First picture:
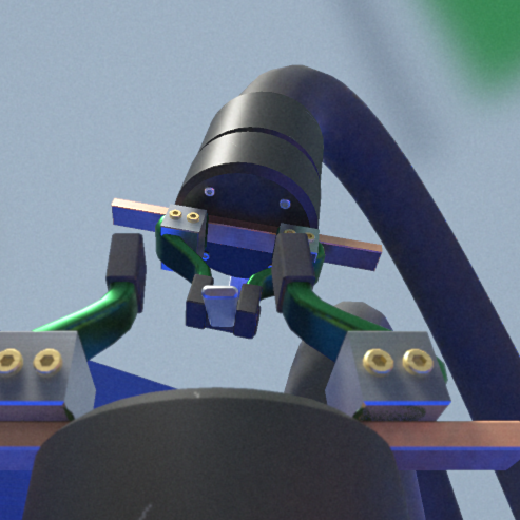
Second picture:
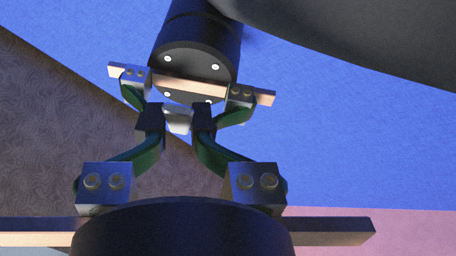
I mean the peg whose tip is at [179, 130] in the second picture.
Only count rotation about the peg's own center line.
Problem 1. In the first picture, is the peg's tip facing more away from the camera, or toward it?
Toward
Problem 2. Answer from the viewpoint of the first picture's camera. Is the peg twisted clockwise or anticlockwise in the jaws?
Anticlockwise
